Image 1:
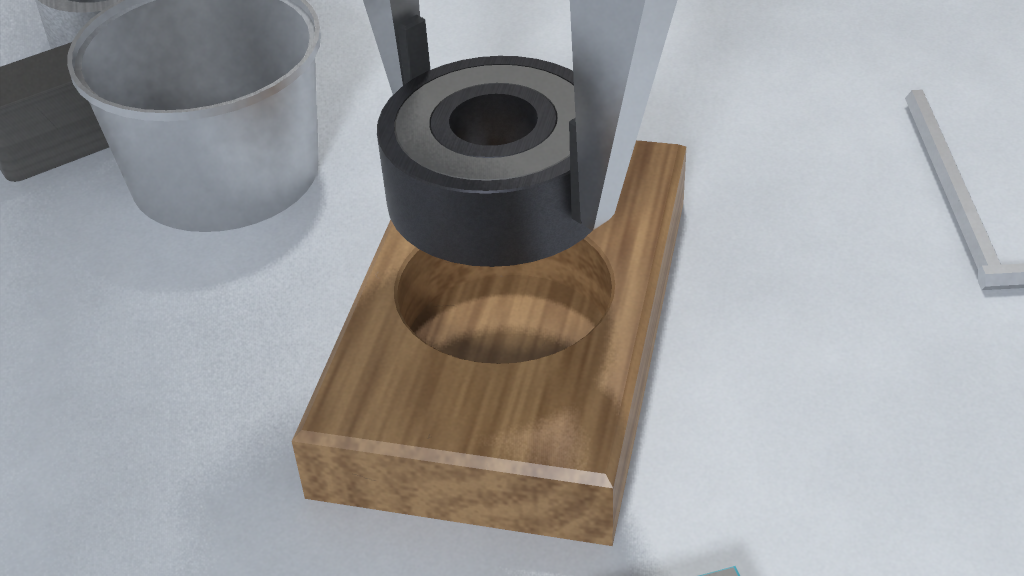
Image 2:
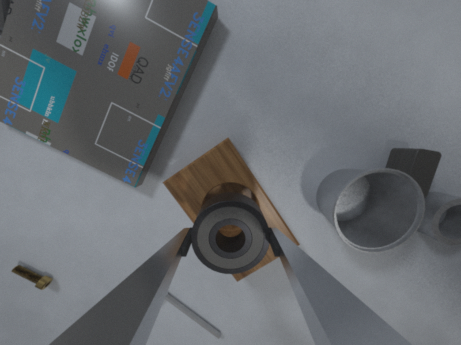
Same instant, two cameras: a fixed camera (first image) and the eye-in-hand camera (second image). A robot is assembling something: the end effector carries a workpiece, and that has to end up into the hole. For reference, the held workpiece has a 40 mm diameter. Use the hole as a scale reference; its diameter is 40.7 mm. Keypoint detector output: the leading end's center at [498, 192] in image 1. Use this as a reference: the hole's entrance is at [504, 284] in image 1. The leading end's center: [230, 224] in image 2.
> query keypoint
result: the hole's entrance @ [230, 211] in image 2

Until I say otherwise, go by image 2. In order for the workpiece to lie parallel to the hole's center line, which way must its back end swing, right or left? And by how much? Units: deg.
0°
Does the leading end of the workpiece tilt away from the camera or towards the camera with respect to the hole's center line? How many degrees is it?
0°
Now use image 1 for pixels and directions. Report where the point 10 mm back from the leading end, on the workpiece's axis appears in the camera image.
[495, 147]
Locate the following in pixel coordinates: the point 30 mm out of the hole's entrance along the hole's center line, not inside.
[496, 157]
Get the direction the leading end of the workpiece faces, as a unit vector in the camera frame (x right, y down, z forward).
[0.05, 0.74, 0.67]
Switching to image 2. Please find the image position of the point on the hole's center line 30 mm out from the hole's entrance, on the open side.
[230, 231]
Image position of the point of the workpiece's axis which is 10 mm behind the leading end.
[230, 233]
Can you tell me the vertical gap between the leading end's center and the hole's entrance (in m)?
0.0221
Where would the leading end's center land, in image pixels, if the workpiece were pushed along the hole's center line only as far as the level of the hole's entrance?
[230, 211]
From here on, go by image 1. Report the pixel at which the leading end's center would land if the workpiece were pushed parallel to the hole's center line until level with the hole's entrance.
[504, 283]
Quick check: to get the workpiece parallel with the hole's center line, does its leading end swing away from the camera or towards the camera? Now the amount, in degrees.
0°
